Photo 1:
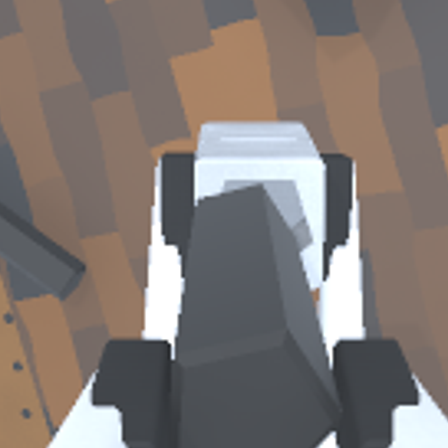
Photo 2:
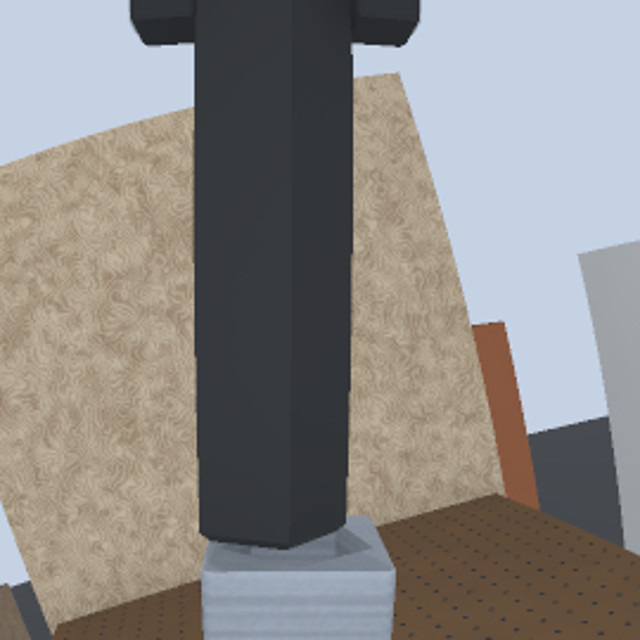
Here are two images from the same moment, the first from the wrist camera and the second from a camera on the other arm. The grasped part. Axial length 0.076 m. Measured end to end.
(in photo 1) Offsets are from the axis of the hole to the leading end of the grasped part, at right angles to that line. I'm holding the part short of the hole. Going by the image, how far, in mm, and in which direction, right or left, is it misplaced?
3.4 mm, left

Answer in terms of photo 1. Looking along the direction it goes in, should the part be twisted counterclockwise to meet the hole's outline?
No.

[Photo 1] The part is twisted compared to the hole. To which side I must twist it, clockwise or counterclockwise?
Clockwise

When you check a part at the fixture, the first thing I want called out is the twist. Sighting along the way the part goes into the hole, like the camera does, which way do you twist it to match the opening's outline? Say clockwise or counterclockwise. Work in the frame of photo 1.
clockwise

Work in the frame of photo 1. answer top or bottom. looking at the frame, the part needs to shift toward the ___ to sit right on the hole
top
